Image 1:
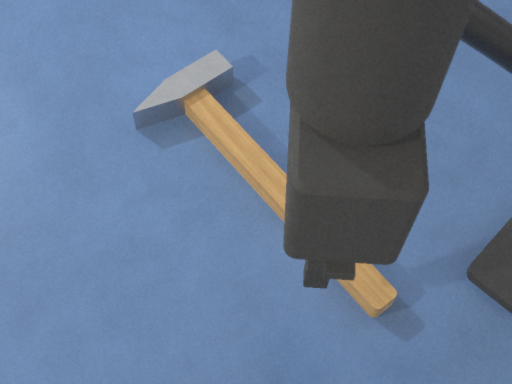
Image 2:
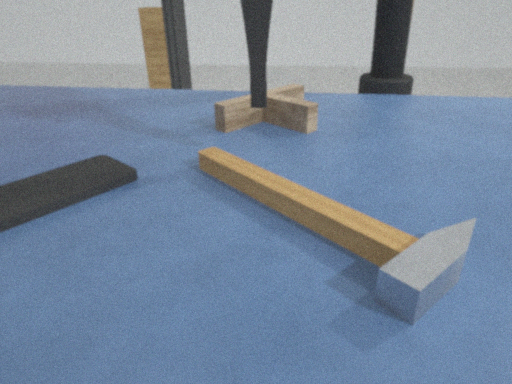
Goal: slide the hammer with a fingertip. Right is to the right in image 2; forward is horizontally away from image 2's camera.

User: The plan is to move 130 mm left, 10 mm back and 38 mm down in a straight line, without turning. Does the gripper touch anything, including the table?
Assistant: No
